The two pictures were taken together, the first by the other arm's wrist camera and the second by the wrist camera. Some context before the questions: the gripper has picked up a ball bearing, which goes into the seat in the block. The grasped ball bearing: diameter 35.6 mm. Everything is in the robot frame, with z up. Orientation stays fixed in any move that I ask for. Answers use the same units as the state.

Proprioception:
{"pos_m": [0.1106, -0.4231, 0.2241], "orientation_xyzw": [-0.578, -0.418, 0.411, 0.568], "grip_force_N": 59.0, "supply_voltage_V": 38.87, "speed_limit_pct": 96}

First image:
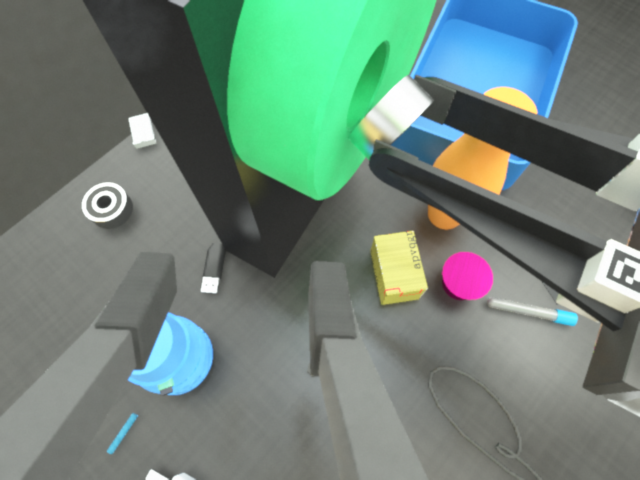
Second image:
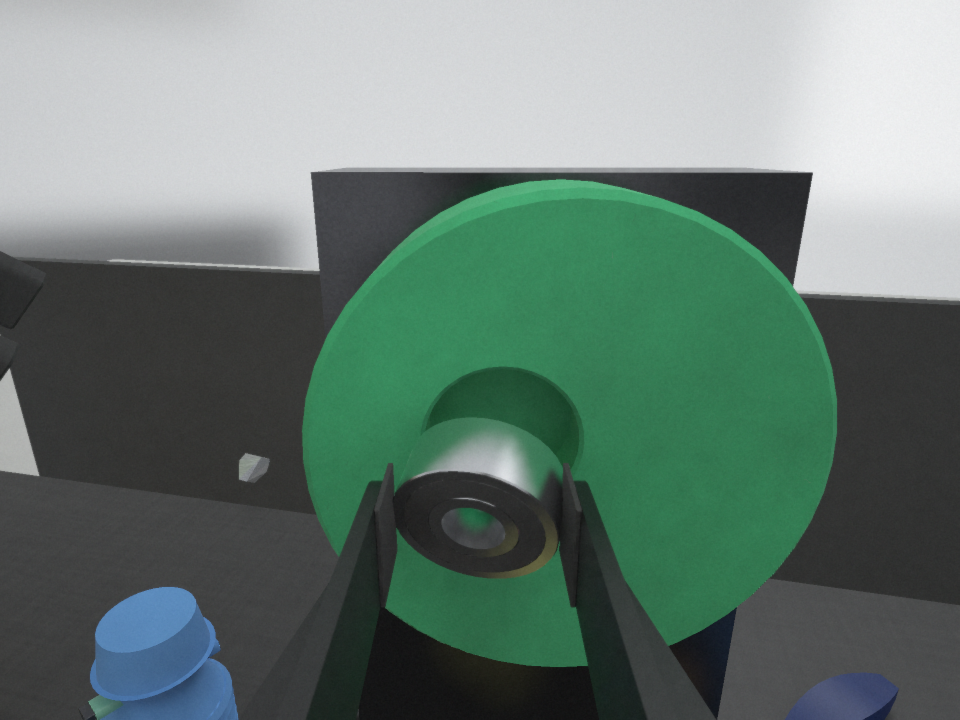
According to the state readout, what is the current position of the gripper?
[0.1106, -0.4231, 0.2241]
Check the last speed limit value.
96%
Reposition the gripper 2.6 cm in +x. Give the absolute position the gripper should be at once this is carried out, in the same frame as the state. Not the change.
[0.1366, -0.4231, 0.2241]
